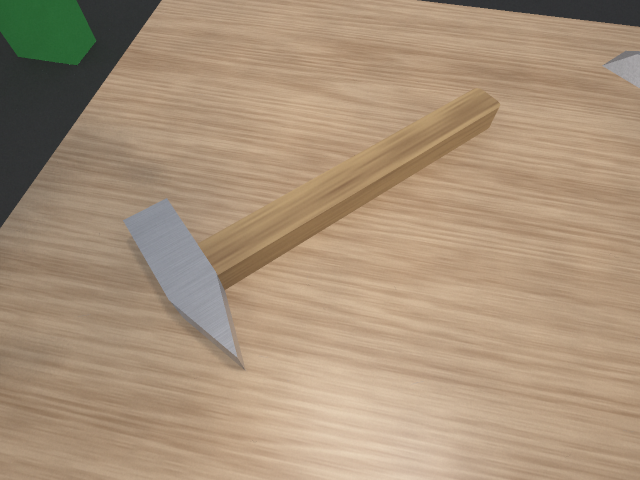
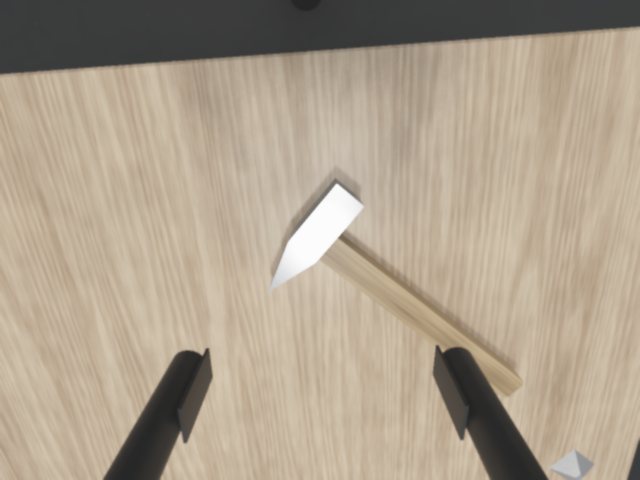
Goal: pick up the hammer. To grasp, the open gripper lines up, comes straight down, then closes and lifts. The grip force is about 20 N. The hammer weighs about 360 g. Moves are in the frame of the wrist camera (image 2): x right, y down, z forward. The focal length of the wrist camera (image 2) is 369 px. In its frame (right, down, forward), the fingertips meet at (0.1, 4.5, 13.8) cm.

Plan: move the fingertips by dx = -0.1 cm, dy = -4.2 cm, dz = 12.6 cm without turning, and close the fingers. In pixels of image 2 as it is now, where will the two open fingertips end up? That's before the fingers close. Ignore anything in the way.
(261, 244) and (377, 243)

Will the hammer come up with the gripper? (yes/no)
yes

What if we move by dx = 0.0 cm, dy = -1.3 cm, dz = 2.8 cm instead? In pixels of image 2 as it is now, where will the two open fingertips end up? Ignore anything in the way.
(229, 311) and (414, 309)

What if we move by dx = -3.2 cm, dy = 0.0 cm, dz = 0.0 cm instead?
(126, 362) and (348, 359)

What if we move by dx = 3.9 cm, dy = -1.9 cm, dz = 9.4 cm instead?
(317, 282) and (449, 281)

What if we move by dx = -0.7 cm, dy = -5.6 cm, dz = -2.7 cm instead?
(162, 207) and (438, 203)

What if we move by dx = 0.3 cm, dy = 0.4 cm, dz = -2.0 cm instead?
(202, 395) and (463, 392)

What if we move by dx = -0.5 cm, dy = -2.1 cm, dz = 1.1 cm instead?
(206, 300) and (411, 297)

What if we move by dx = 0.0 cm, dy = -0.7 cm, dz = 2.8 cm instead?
(229, 326) and (414, 324)

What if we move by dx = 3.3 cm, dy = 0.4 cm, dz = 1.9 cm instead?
(301, 356) and (496, 354)
